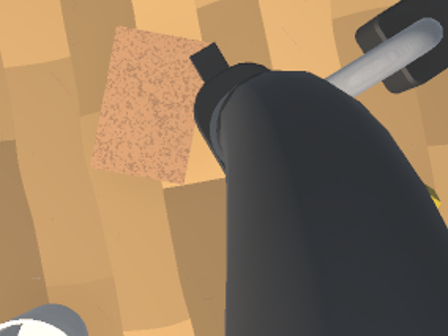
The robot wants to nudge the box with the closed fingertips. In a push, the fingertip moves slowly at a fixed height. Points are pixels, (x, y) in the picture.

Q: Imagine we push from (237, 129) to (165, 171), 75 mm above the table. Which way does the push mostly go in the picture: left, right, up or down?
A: left

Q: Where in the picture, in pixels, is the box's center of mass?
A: (154, 107)

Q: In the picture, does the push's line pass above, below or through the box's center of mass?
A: Below it

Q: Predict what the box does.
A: It slides, and turns clockwise by about 25° (seen from above).
